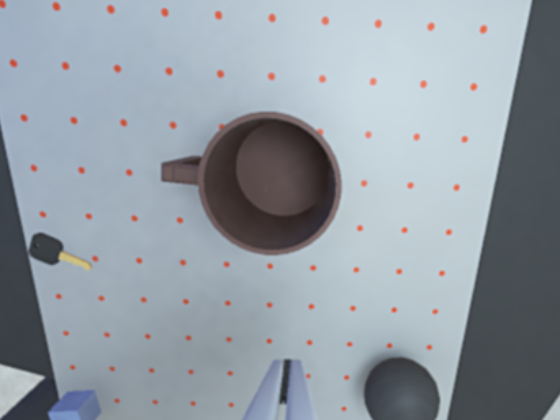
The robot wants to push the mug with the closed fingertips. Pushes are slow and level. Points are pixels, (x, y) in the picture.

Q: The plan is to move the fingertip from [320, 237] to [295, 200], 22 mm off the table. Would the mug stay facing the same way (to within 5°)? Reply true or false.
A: true
